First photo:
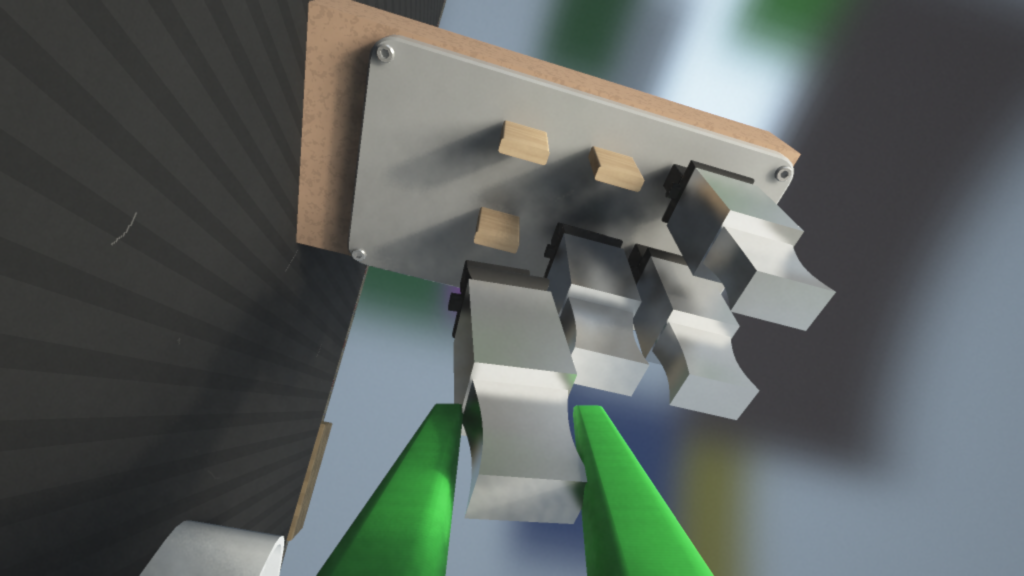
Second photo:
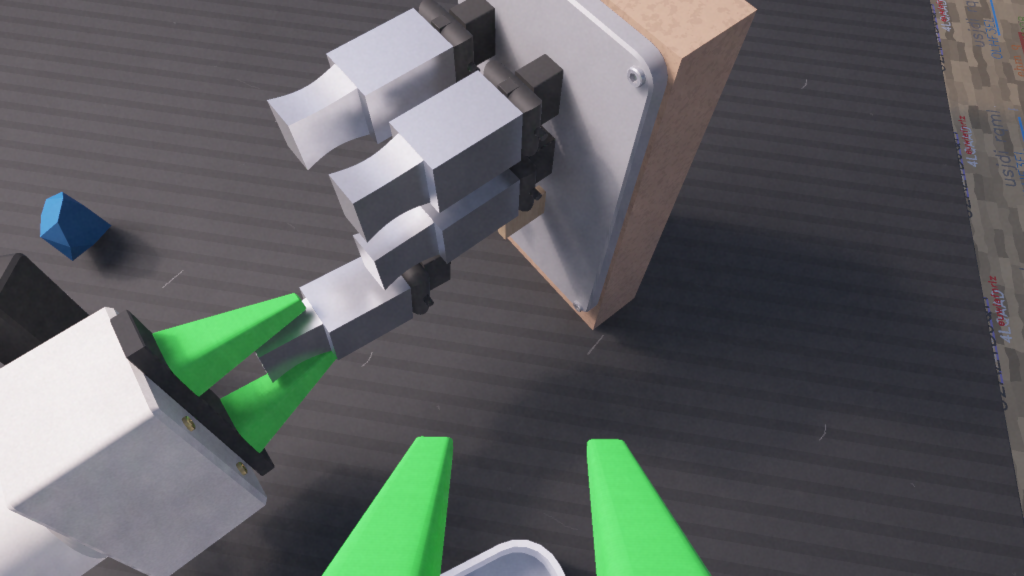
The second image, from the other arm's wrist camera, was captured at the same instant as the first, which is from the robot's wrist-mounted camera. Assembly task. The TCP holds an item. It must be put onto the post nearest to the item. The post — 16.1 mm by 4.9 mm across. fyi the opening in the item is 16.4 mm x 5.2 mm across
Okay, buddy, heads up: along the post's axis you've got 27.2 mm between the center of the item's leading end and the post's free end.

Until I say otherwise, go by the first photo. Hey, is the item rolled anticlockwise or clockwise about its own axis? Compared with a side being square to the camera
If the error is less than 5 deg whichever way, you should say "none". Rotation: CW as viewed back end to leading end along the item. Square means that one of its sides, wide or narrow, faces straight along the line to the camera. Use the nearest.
clockwise
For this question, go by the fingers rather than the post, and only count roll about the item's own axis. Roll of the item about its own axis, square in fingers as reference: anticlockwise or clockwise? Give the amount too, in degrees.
clockwise, 14 deg
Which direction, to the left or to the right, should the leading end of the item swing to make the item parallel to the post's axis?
right
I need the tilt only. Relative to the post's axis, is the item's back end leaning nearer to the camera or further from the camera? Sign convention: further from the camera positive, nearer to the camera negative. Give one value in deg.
-2
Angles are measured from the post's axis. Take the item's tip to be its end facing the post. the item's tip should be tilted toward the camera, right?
yes
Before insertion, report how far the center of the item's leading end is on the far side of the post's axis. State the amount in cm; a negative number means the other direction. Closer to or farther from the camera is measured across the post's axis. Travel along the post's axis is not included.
-0.2
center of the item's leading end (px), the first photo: (494,277)
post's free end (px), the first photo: (496,242)
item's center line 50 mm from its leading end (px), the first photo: (512,390)
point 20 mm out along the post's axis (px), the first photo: (493,271)
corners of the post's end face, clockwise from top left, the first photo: (476,231), (519,242), (516,253), (473,242)
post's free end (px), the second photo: (501,226)
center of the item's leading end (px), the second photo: (444,257)
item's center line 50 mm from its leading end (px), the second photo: (331,318)
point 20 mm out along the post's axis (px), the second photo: (462,252)
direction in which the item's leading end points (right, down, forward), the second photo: [0.80, -0.47, 0.38]
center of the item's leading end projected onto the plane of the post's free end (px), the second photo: (498,221)
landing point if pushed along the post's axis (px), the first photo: (498,236)
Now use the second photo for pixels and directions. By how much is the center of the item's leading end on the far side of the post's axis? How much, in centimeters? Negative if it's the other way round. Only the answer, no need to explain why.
0.1
